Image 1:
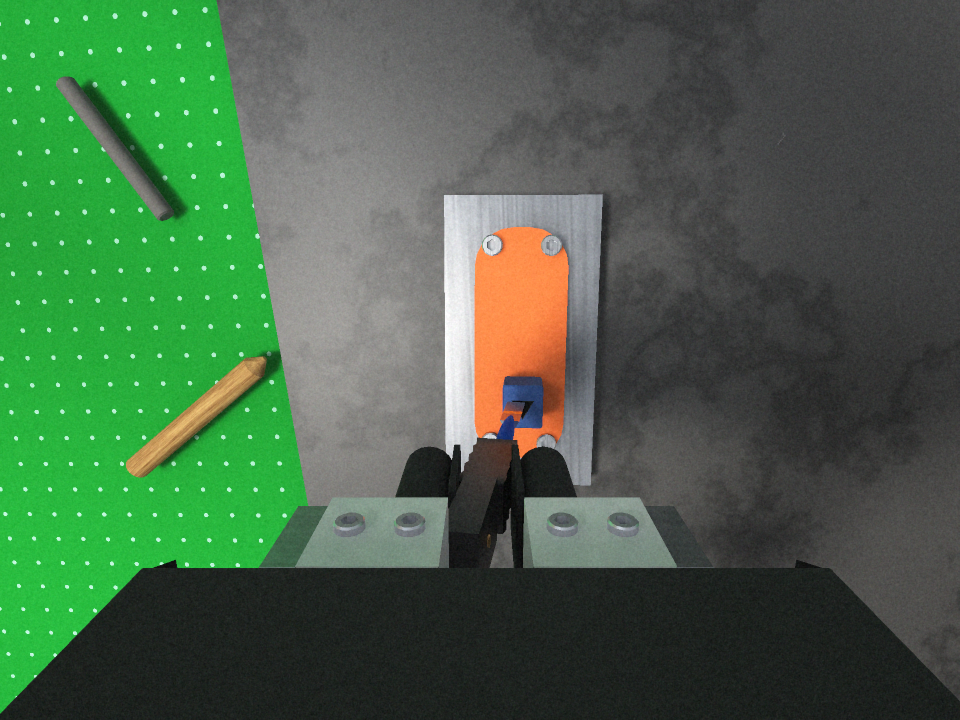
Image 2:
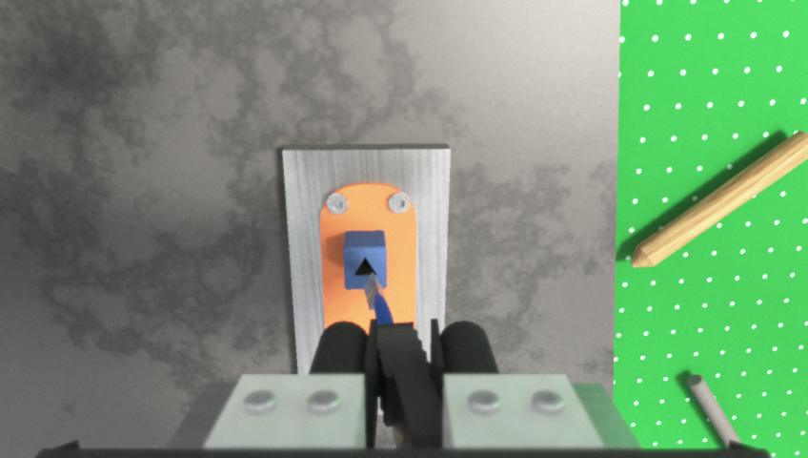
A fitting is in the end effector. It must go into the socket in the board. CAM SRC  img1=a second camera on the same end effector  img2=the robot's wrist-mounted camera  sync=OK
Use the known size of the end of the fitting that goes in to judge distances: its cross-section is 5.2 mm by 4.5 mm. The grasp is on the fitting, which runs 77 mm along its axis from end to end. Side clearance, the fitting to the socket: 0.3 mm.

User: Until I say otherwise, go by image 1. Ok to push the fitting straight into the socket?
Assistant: No. Tilt the fitting's back end 6 deg right and 4 deg up in the image, pivoting on its tip. Shift the fitting 1.9 mm right and 1.5 mm down in the image. Then push it straight in.
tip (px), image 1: (516, 406)
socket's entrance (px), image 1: (522, 407)
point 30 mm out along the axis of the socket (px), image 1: (522, 438)
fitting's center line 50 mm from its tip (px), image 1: (488, 487)
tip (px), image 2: (372, 281)
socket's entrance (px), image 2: (365, 269)
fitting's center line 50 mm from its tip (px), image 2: (402, 376)
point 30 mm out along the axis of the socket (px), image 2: (366, 322)
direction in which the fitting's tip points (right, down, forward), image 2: [-0.17, -0.27, 0.95]
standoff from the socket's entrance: 5.2 mm
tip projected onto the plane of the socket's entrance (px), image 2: (372, 273)
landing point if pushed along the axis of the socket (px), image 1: (516, 402)
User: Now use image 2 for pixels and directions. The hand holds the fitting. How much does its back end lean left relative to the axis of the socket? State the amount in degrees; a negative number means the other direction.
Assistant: -6
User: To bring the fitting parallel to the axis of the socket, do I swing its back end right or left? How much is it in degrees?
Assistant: left, 6 deg
